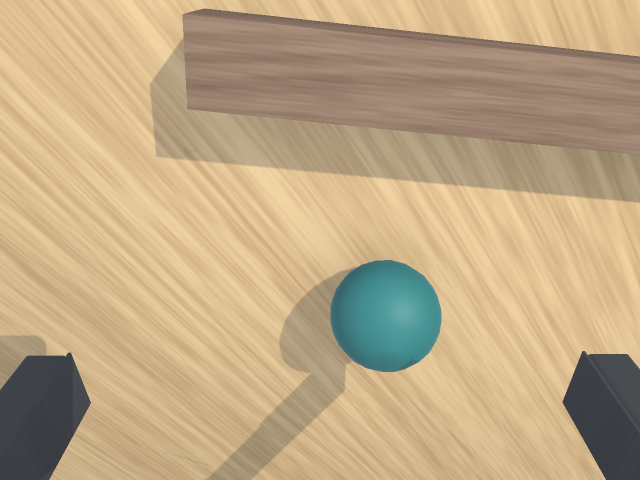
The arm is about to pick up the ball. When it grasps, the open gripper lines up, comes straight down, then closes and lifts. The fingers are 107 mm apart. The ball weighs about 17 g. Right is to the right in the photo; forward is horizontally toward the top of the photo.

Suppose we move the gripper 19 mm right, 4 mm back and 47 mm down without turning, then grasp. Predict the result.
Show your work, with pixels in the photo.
Open fingertips: (216, 272) and (558, 270)
Their height above the table: 22 mm
Way in: clear.
The fingers overlap it by 10 mm from their tips.
They meet a corner or a slope.
That's too steep for friction to hold.
Answer: It slips out as the fingers close.

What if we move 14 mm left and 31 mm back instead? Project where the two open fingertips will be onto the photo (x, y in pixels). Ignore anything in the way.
(59, 463) and (480, 463)

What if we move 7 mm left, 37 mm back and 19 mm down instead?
(119, 416) and (480, 416)
